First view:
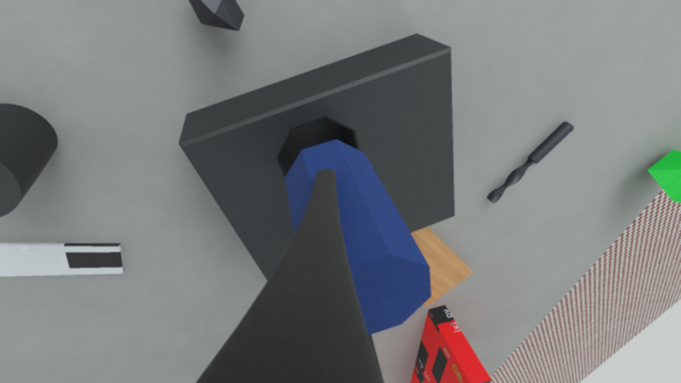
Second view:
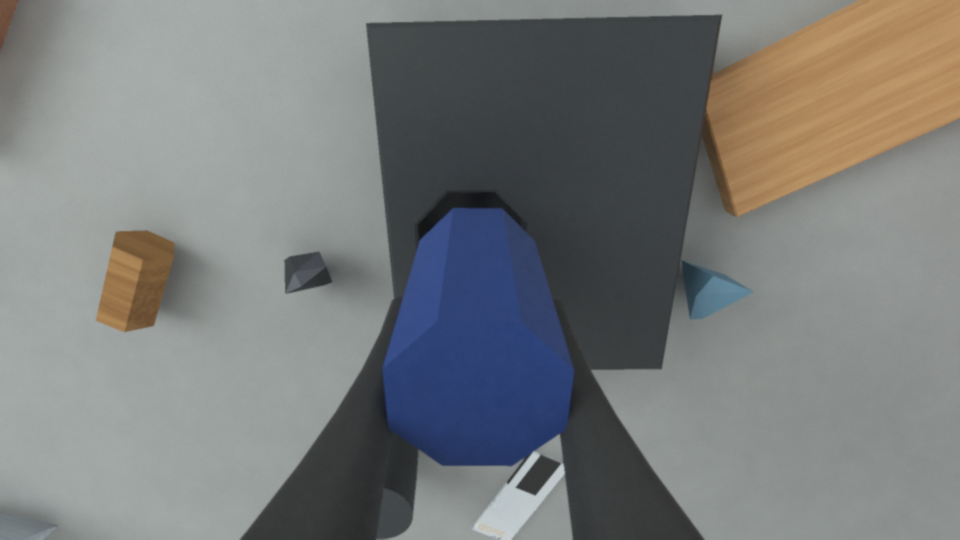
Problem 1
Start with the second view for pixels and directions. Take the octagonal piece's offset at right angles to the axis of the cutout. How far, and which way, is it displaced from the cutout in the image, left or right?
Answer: 2 mm right

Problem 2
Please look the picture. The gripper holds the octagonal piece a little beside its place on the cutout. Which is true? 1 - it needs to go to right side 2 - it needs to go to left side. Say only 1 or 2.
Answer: 2

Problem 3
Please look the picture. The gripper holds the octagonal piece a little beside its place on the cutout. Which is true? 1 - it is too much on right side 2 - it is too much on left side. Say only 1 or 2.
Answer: 1

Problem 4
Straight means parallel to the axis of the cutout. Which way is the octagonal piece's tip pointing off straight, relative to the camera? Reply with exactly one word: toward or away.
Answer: toward

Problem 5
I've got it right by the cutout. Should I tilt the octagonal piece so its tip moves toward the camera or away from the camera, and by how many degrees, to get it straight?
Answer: Tip away from the camera, 3°
